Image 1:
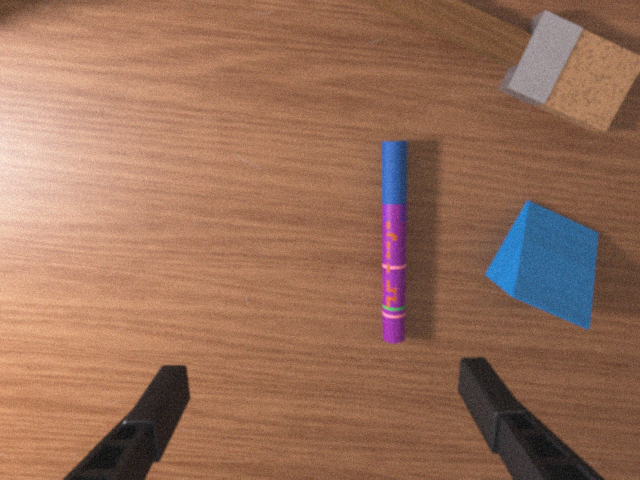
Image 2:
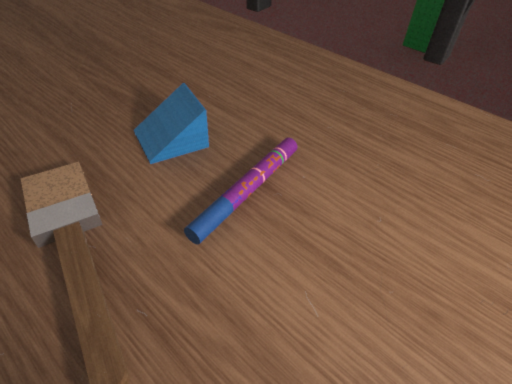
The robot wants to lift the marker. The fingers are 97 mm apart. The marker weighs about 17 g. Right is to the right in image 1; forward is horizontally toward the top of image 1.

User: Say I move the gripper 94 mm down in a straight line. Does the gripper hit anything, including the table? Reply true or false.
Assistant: false
